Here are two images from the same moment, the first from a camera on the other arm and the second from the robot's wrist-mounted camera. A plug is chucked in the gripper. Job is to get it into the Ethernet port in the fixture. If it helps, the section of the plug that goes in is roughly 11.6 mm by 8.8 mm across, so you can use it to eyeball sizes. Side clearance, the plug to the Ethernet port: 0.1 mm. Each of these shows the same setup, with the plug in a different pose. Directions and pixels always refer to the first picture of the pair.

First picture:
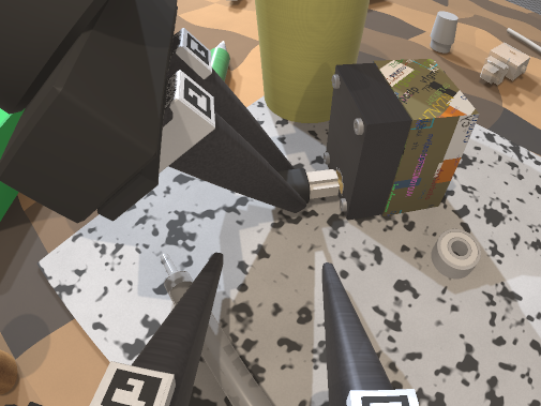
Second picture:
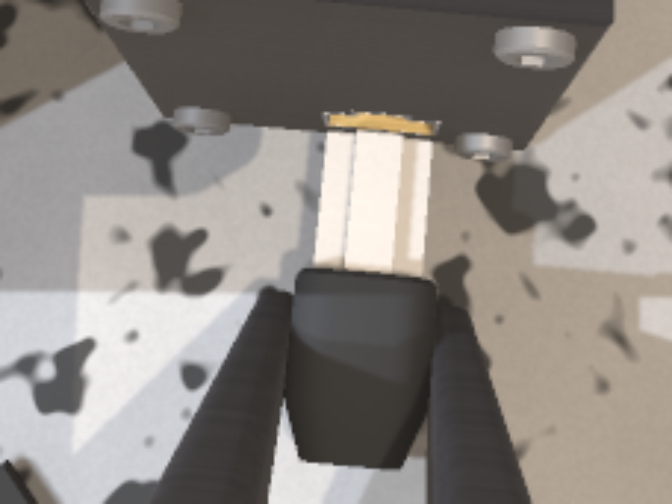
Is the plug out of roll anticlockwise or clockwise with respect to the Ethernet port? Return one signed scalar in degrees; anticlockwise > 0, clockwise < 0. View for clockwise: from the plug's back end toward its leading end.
0
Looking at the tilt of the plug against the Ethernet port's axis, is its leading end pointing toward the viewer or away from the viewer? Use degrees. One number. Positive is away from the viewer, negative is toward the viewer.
0
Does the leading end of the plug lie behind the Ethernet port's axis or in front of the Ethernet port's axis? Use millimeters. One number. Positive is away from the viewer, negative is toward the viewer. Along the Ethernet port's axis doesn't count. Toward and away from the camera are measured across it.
0.0
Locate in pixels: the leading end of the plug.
(335, 181)

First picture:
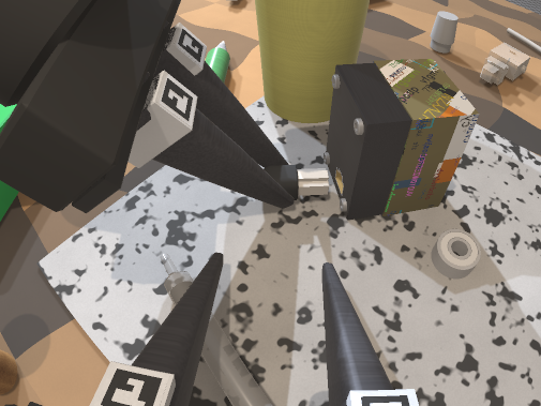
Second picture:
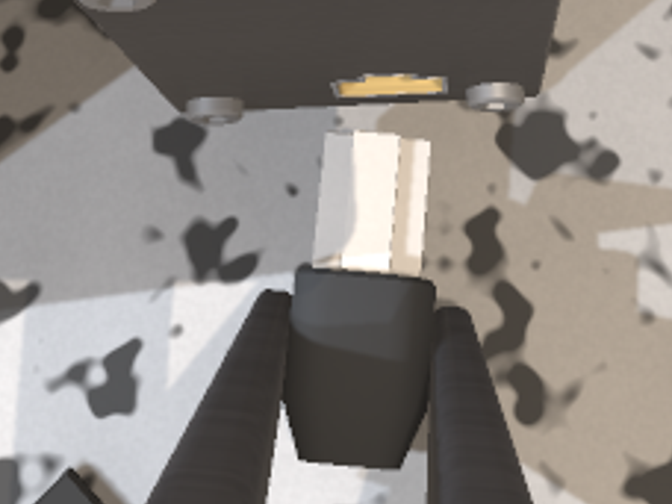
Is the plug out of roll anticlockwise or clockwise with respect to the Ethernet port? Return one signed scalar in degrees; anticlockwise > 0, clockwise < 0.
-1
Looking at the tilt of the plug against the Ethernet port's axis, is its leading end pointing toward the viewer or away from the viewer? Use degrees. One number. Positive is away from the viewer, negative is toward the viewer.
-5
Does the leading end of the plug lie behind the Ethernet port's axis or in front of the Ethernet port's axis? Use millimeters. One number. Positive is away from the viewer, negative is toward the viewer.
1.1
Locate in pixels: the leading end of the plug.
(327, 181)

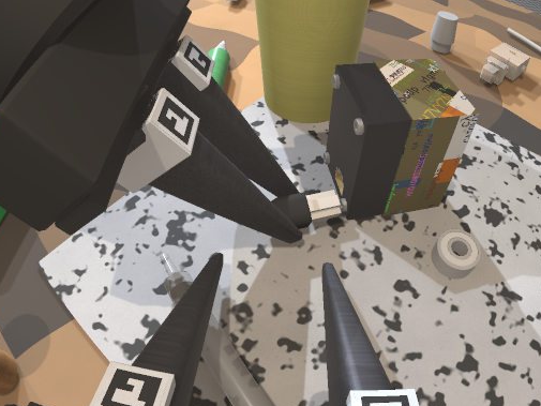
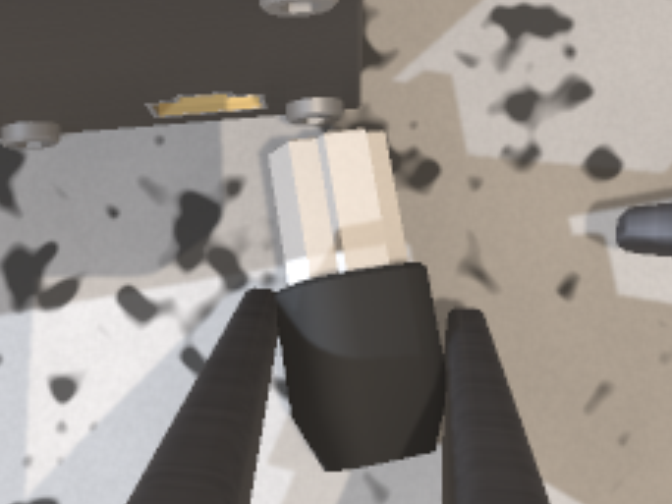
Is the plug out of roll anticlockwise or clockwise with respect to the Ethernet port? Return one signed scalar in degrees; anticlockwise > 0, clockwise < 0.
-23
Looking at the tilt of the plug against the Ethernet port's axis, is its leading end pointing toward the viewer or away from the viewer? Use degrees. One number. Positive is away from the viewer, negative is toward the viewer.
3
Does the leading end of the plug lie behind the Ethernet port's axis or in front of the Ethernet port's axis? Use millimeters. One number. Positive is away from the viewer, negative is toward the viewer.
-8.2
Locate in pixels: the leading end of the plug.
(336, 203)

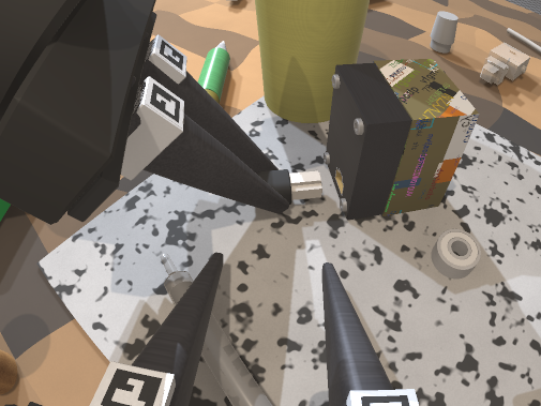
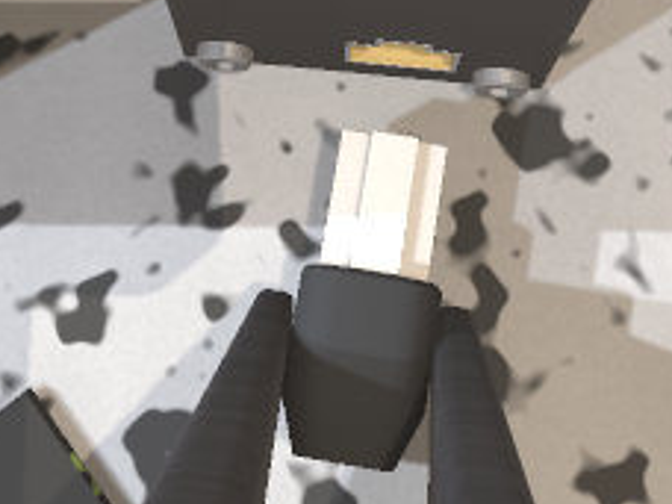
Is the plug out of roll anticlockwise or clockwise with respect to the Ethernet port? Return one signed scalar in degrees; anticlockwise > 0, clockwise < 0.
0
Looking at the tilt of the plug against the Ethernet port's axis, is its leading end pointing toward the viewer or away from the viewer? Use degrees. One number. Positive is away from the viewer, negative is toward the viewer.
-4
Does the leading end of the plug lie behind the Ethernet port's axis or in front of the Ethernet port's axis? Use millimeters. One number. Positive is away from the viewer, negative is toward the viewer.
0.0
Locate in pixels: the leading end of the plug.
(320, 183)

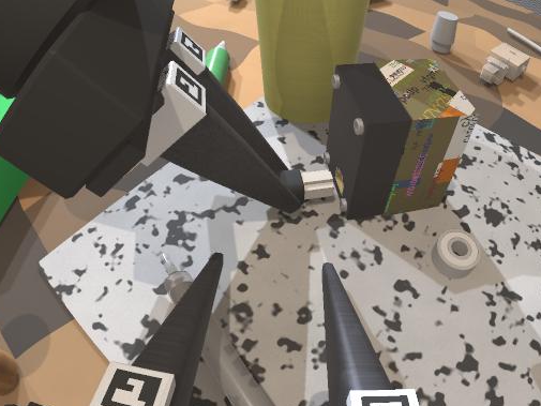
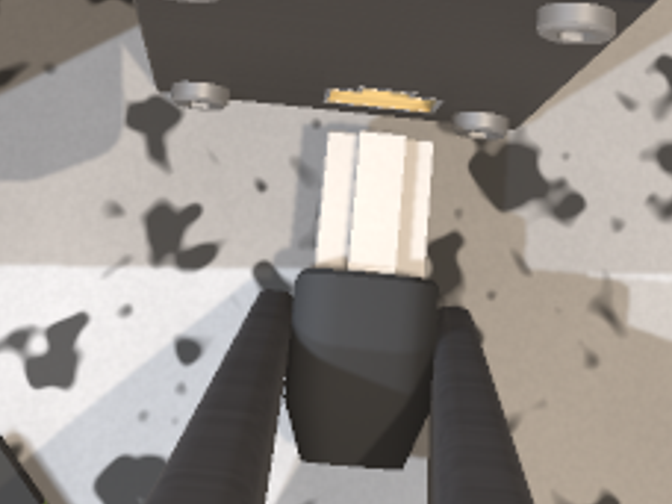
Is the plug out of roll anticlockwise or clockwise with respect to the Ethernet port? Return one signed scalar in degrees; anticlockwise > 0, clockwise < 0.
0
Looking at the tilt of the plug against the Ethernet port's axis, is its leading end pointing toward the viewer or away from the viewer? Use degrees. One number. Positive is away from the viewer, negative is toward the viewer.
0
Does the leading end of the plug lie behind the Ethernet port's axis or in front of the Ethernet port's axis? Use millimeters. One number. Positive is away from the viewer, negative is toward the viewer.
-0.1
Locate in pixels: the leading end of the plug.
(330, 182)

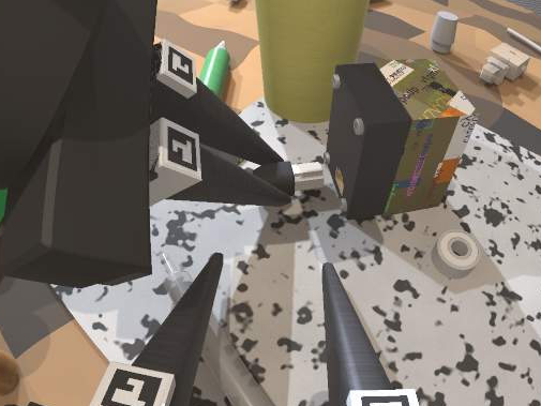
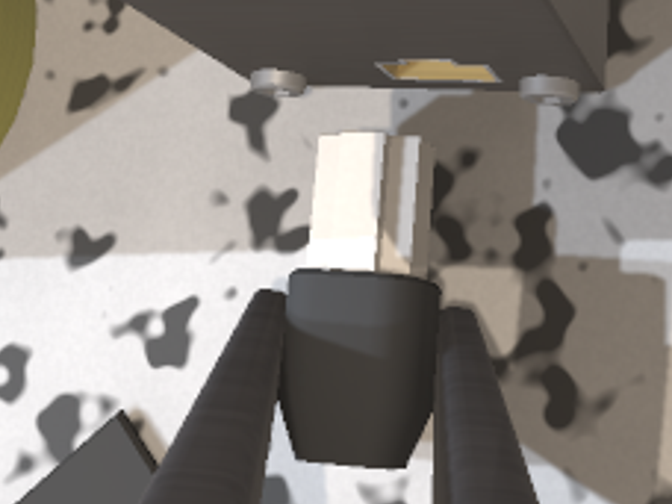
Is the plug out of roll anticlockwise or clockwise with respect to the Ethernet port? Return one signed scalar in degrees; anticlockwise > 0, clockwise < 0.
1
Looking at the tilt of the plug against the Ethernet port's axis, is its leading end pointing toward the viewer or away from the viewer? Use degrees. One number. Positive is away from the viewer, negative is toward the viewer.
0
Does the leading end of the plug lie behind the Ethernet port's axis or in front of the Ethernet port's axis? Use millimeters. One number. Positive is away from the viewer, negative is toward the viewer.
4.5
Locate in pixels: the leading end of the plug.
(321, 174)
